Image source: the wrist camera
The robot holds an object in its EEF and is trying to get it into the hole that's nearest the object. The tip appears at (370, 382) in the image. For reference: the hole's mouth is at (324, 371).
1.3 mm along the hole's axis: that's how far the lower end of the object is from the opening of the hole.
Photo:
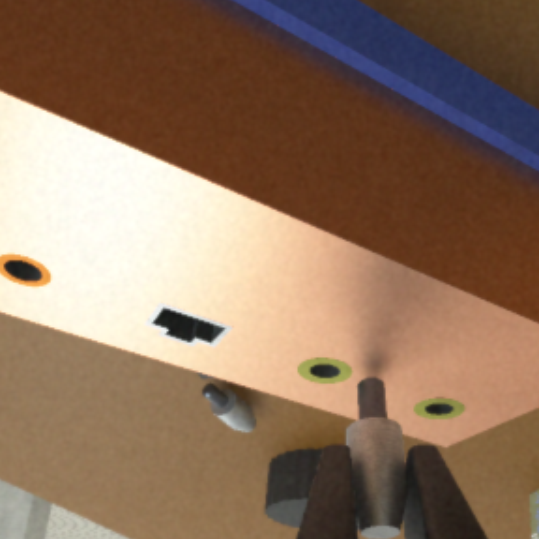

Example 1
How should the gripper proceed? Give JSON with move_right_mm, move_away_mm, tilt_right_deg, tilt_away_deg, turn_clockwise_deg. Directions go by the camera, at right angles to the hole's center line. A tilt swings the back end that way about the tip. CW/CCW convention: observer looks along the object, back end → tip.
{"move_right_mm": -9.1, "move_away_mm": -1.3, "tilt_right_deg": -5, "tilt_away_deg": 5, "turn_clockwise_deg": 0}
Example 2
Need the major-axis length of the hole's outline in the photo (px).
31
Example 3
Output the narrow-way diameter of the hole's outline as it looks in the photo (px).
14
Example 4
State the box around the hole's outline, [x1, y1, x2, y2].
[309, 363, 340, 378]
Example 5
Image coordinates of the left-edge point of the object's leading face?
(360, 382)
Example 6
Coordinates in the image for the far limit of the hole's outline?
(324, 378)
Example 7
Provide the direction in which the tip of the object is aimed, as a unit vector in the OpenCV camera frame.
[0.00, -0.88, 0.47]
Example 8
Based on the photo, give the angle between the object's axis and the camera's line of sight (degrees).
58
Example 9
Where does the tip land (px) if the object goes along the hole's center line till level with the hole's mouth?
(370, 376)
